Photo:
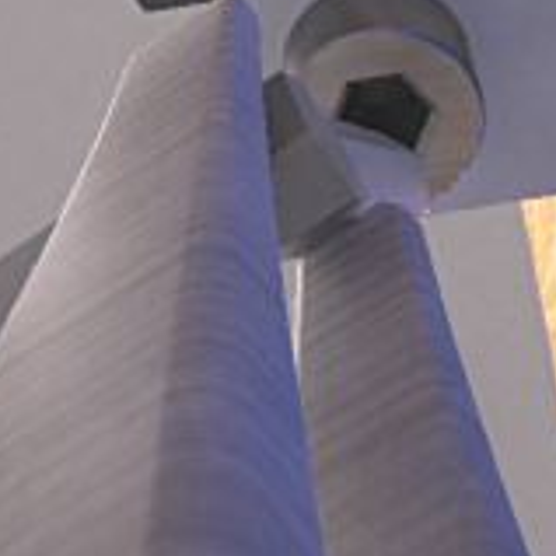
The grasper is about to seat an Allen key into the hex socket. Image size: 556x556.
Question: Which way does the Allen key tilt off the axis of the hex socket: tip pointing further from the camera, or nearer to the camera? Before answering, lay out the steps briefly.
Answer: Tip at (383, 186)
30 mm back along its center line: (328, 183)
If it were straight, that would be at (409, 408)
The difference has a component of 188.0 px nearer to the camera
At about 11.37 px/mm, that's 188.0 / 11.37 = 16.5 mm
Its rear end leans asin(16.5 / 30) = 33° that way, so its tip points further from the camera
=> further
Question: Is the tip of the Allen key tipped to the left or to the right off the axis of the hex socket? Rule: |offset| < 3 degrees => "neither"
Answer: right
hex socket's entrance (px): (384, 123)
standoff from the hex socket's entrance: 12.7 mm
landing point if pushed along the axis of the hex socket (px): (375, 118)
